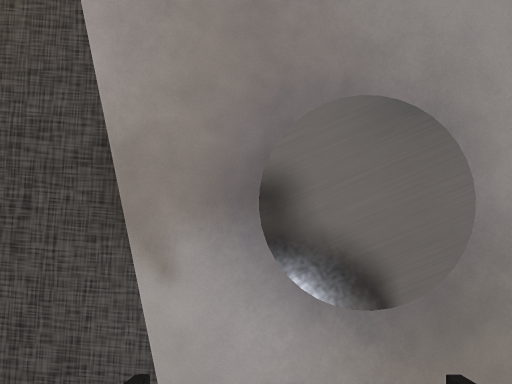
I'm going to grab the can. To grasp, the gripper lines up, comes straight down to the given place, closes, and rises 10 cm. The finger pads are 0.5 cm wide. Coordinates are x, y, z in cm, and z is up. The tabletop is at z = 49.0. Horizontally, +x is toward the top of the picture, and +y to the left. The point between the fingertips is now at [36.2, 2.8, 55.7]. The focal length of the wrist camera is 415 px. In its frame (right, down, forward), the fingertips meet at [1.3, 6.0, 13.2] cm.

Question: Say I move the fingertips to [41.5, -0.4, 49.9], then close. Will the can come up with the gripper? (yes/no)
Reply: yes

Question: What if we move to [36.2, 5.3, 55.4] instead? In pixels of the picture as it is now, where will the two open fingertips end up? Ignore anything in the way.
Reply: [75, 376] and [362, 377]

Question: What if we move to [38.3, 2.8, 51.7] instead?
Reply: [176, 287] and [403, 286]
